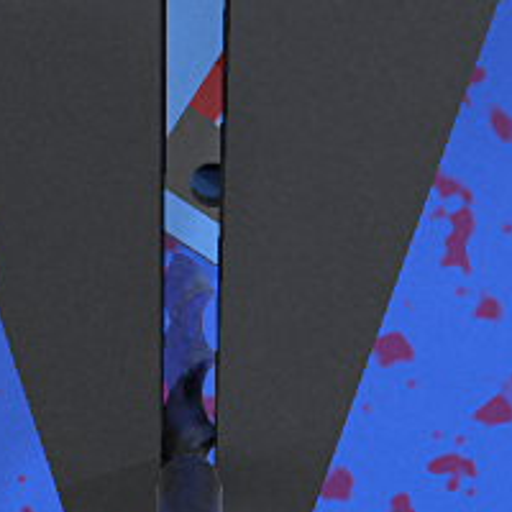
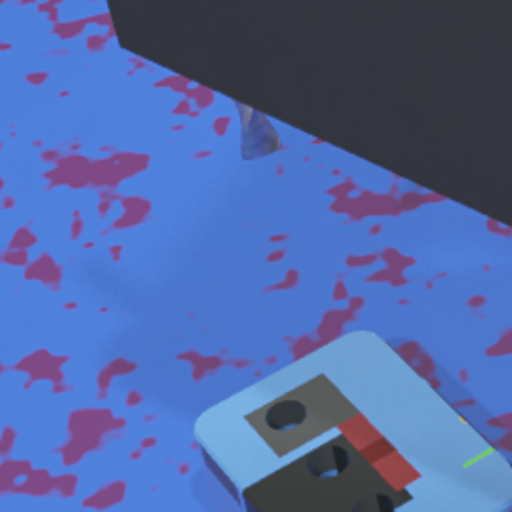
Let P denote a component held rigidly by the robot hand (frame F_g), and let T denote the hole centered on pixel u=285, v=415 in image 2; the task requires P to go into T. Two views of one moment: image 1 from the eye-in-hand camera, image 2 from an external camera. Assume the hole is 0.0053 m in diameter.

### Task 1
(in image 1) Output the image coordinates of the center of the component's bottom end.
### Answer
(190, 273)
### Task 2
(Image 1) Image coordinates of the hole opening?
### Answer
(212, 185)
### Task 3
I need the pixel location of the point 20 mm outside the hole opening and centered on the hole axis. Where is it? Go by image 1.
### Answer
(213, 240)
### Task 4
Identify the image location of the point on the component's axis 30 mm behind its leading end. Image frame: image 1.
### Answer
(189, 454)
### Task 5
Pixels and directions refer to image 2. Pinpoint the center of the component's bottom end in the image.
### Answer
(262, 151)
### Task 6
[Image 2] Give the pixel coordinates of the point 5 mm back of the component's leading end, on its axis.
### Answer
(249, 115)
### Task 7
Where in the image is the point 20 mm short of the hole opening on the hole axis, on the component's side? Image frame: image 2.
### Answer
(257, 294)
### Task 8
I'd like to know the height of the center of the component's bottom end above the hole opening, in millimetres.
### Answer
40 mm
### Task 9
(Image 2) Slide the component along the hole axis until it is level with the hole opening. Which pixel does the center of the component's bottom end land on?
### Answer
(319, 407)
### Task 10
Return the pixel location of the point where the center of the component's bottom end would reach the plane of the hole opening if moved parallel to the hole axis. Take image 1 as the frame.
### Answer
(192, 154)
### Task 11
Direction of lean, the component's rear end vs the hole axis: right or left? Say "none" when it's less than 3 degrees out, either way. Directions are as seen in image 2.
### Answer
Left
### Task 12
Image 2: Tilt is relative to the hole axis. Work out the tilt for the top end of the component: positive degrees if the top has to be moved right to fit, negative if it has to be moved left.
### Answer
+6°
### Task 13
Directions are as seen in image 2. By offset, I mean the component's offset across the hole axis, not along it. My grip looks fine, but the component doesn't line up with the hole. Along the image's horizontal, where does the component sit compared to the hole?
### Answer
To the right of it.
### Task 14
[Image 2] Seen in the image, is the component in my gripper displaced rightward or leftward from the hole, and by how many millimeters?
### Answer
Rightward, 4 mm
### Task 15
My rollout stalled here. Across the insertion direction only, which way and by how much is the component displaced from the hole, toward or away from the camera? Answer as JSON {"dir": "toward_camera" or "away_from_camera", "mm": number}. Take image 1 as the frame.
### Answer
{"dir": "toward_camera", "mm": 4}
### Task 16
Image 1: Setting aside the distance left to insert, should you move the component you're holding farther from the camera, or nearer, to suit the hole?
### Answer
Farther
